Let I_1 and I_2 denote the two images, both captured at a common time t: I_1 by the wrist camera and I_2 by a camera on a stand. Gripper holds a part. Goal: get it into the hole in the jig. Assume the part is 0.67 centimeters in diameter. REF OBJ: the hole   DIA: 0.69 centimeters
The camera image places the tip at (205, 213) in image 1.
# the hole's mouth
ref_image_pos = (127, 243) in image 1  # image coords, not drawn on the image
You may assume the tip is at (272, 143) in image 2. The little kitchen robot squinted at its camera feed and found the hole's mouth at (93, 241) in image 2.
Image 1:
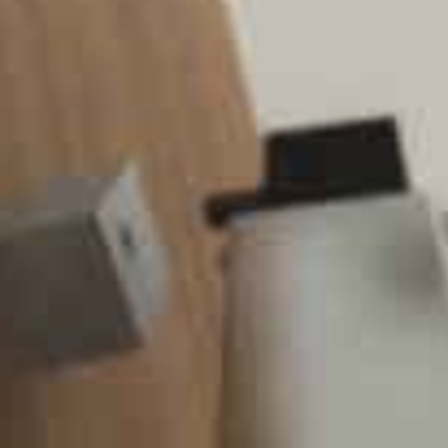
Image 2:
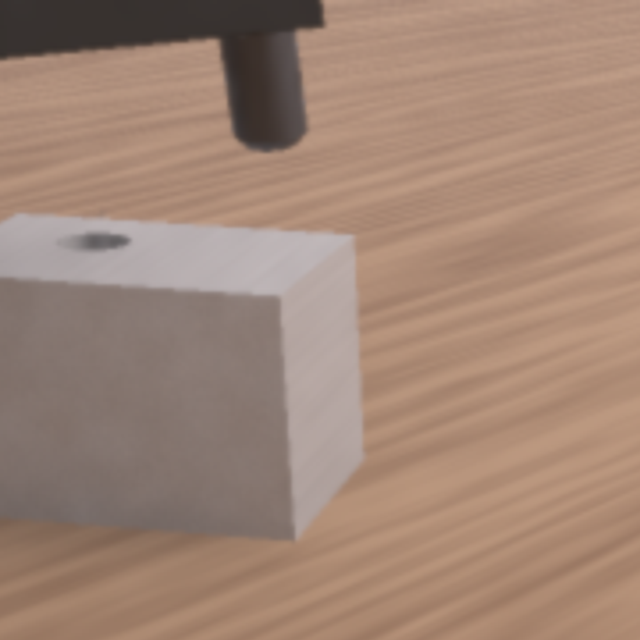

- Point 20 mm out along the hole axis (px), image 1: (245, 211)
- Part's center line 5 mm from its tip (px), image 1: (232, 209)
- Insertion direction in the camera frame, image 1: [-0.96, 0.27, 0.10]
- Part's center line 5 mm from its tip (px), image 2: (264, 85)
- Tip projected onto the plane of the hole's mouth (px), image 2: (279, 263)
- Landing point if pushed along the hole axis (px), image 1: (149, 228)
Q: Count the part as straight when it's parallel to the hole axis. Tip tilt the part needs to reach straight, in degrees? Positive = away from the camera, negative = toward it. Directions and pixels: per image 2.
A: -6°
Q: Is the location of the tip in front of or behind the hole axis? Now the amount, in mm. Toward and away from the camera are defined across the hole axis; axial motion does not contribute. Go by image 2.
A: In front, 10.2 mm
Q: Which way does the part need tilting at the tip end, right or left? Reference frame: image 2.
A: Left
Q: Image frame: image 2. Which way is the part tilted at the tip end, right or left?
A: Right
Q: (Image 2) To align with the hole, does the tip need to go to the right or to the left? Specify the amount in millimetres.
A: Left, 16.7 mm
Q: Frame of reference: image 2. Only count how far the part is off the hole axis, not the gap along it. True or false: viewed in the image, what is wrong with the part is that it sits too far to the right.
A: True
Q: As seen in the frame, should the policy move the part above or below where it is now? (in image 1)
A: Below
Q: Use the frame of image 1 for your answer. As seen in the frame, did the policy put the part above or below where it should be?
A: Above
